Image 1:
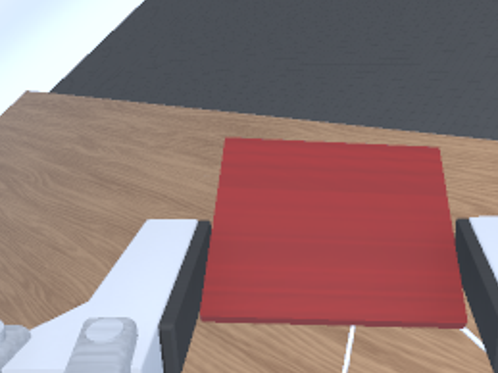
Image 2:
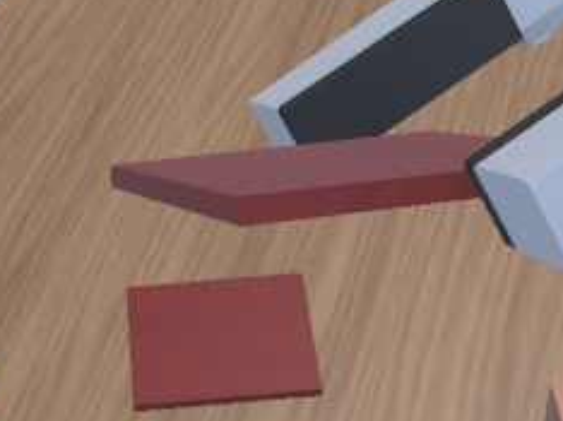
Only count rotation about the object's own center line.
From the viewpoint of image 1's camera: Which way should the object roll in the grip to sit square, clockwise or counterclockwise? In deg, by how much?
4° counterclockwise

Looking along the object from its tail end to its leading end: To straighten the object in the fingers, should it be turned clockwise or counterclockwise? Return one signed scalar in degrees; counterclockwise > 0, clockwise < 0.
4
